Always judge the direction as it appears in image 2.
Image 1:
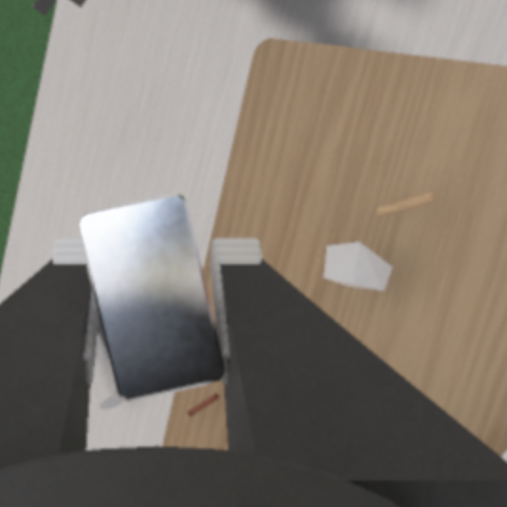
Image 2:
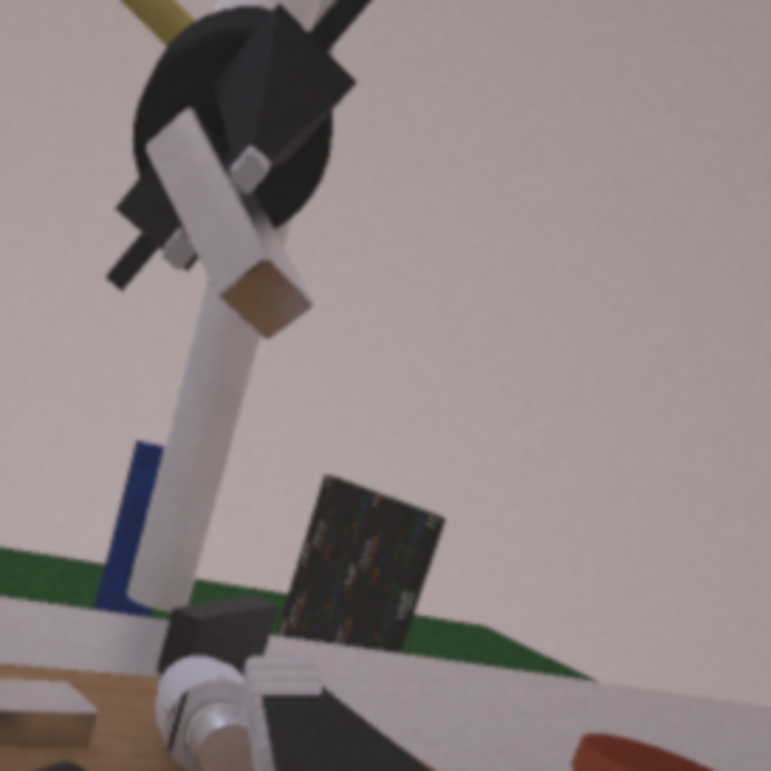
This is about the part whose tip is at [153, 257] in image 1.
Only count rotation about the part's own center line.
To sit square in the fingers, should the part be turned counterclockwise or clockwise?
Counterclockwise
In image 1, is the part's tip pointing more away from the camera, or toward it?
Away
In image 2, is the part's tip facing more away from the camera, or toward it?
Toward
